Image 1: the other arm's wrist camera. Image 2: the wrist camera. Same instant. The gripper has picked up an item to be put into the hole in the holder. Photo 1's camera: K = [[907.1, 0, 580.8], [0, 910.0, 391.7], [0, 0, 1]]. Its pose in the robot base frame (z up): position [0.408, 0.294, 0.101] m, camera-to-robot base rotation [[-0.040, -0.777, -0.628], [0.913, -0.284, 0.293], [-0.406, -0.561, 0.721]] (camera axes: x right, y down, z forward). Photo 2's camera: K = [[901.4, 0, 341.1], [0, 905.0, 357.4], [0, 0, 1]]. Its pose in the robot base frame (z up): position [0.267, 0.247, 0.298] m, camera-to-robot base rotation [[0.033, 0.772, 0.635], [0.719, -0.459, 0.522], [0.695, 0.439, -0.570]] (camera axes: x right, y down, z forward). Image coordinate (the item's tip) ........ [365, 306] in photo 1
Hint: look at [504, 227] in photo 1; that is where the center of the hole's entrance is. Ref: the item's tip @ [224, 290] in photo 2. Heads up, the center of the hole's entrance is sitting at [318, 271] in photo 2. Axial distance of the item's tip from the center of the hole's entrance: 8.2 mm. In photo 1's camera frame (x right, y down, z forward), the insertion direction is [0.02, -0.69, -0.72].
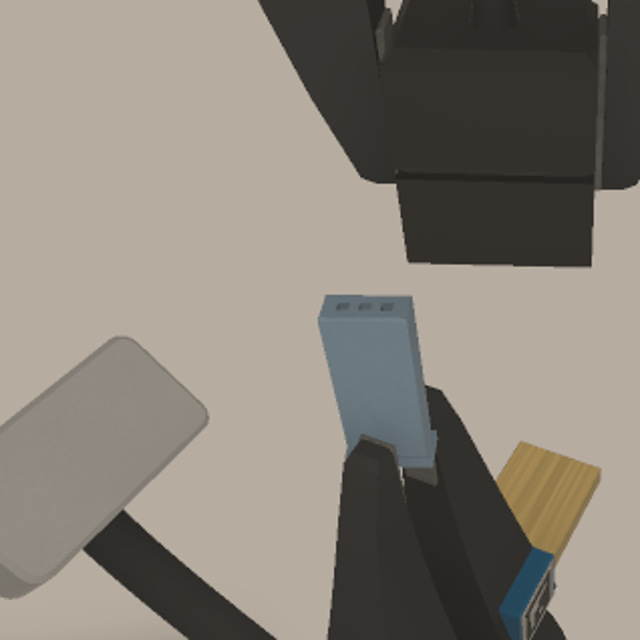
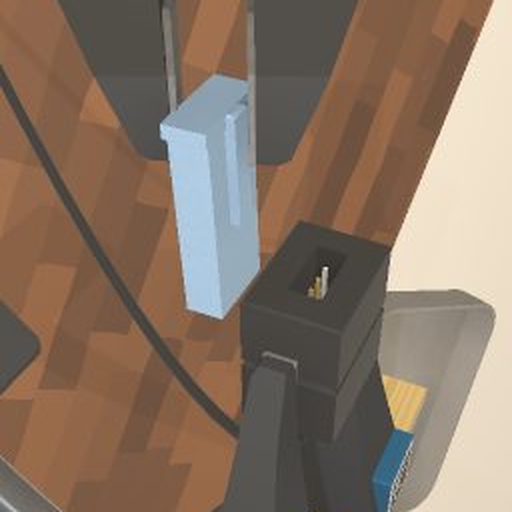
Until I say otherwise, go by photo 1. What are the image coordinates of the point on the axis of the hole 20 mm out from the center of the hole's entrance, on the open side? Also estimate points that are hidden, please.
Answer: [510, 337]

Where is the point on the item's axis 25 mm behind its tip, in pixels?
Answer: [389, 432]

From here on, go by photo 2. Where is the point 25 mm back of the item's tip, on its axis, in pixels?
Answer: [212, 136]

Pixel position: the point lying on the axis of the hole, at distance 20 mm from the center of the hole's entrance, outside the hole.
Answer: [324, 166]

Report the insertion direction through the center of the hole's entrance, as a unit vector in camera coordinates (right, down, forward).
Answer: [-0.06, 0.70, 0.71]

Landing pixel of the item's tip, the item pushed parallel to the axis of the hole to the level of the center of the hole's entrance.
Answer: [226, 331]

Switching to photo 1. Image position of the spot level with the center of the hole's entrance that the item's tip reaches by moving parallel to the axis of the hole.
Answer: [355, 258]

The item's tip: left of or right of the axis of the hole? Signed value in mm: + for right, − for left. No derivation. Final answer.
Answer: -19.9

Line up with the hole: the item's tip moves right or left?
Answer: right

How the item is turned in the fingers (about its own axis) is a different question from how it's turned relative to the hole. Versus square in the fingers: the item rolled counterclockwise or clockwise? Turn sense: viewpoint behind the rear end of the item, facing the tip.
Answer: clockwise

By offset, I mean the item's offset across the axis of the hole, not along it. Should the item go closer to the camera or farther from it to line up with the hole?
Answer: Farther

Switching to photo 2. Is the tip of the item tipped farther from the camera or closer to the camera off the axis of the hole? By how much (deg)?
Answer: closer, 1.0 deg

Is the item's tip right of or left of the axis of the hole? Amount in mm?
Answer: left, 14.3 mm

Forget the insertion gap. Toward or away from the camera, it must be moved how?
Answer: Away from the camera

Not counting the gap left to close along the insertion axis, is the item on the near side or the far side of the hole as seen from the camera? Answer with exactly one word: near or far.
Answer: near
